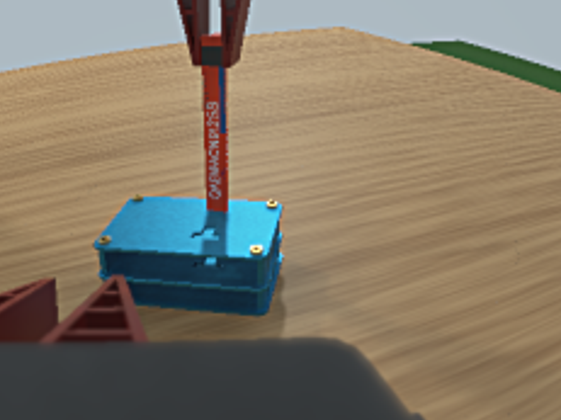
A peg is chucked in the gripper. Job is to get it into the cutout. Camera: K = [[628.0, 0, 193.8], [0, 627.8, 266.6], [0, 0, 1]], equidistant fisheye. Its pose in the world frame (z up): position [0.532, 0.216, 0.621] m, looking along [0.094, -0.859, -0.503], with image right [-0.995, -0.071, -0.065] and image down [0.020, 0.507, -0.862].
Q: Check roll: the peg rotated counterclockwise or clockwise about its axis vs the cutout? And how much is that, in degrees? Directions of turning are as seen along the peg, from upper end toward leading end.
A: Unclear from this view: somewhere between 50.0° clockwise and 3.0° counterclockwise. I'd look again from closer, or from another side.
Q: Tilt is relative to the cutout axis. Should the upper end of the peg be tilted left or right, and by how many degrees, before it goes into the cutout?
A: Left, 1.6 degrees
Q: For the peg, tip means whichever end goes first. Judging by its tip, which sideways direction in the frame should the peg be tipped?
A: Right
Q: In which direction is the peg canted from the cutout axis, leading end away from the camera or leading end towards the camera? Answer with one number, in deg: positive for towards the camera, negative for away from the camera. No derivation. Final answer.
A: -0.6
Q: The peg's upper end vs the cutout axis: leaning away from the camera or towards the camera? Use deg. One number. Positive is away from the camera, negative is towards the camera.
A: -0.6
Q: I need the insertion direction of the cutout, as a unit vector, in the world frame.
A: [0.00, 0.00, -1.00]
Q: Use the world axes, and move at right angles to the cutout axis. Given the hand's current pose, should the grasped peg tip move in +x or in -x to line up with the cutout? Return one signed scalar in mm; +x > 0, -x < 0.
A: 5.0
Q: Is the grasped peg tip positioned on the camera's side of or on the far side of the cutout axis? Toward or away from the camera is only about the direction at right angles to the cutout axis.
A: Far side
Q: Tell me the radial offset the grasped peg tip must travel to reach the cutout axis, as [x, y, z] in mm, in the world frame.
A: [5.0, 28.3, 0.0]
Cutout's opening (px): (207, 231)
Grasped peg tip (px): (219, 206)
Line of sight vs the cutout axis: 62.9°
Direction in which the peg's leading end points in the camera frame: [0.04, 0.86, 0.51]
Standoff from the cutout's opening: 0.3 mm
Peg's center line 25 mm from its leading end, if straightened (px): (217, 162)
